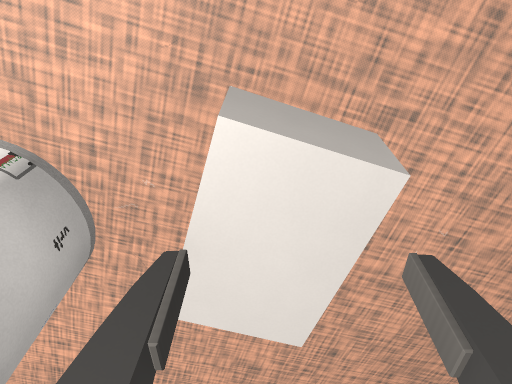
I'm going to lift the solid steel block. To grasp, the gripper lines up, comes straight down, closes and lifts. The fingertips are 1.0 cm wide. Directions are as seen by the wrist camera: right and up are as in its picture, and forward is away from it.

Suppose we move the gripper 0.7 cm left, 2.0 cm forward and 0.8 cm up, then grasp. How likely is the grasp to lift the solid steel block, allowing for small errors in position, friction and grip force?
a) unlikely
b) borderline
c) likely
b

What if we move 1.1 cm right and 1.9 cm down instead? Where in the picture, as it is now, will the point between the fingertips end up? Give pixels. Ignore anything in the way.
(333, 325)

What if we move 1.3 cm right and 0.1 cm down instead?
(337, 266)
